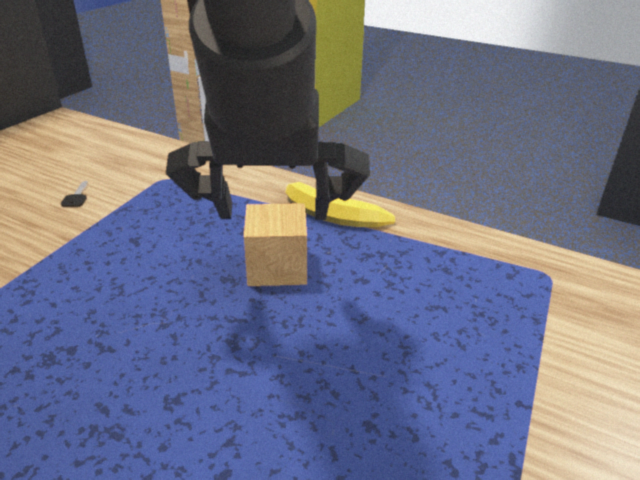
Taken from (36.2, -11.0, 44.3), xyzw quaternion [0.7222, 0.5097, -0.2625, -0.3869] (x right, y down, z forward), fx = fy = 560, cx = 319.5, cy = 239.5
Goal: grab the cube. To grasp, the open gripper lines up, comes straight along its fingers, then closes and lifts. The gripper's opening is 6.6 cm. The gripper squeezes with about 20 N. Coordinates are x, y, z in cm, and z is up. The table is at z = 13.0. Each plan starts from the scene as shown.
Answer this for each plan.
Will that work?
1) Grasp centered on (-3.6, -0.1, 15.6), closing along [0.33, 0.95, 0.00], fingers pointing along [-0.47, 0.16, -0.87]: Yes
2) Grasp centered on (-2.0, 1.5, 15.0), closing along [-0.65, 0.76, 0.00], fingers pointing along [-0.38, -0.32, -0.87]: No
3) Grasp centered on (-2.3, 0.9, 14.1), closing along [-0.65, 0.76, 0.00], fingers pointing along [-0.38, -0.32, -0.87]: No
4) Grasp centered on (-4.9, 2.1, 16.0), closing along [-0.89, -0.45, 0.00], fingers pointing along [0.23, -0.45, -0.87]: No
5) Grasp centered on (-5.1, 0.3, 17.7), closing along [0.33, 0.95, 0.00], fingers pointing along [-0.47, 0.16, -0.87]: Yes
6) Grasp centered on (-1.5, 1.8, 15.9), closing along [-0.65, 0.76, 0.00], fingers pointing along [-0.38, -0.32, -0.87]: No
